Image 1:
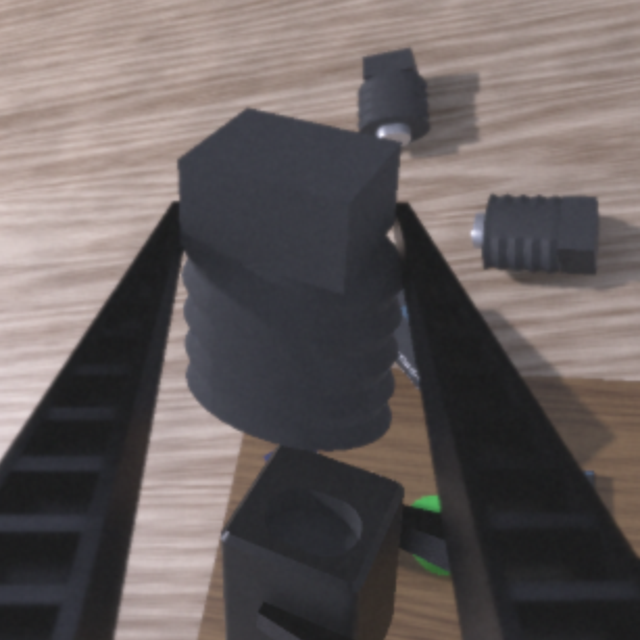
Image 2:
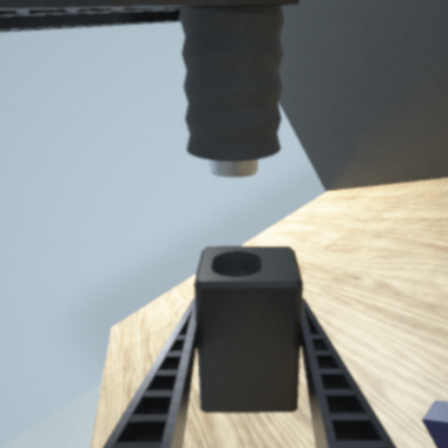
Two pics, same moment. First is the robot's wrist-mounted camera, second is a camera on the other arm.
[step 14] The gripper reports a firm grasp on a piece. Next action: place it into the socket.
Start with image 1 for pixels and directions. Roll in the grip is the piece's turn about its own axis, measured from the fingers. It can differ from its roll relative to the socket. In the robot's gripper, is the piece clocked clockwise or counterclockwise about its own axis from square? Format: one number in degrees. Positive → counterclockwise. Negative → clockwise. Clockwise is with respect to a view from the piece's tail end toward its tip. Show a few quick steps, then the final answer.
Across its tip, its midline runs from (244, 402) to (328, 432)
Square in the fingers, that would run from (238, 416) to (332, 418)
So it's rolled about 26° clockwise
Answer: -26
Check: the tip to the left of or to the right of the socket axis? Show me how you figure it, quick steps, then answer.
Tip at (285, 417), socket at (313, 520)
Gap along the axis ≈ 27.7 mm
Pushed straight in, it lands at (285, 511)
Its miss has a component of 27.7 px left
Scale that way ≈ 4.53 px/mm
Offset = 27.7 / 4.53 = 6.1 mm
Answer: left
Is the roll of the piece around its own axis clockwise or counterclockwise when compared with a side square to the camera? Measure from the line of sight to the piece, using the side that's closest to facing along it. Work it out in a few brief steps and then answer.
Across its tip, its midline runs from (244, 402) to (328, 432)
Square to the camera, that would run from (239, 416) to (332, 418)
So it's rolled about 25° clockwise
Answer: clockwise
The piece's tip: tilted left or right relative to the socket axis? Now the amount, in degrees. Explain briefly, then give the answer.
Tip at (285, 417)
50 mm back along its center line: (291, 208)
If it were straight, that would be at (285, 208)
The difference has a component of 5.5 px right
At about 5.52 px/mm, that's 5.5 / 5.52 = 1.0 mm
Its tail end leans asin(1.0 / 50) = 1° that way, so its tip points left
Answer: 1° left
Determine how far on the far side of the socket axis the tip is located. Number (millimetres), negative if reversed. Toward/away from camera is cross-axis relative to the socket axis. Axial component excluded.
2.3
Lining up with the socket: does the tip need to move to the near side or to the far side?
near side
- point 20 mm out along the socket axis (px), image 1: (314, 453)
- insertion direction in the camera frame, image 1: [-0.01, 0.89, 0.45]
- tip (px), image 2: (234, 170)
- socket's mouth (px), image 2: (236, 263)
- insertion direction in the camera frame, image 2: [0.00, 0.92, 0.39]
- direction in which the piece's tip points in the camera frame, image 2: [0.00, 0.91, 0.41]
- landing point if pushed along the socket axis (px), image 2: (235, 255)
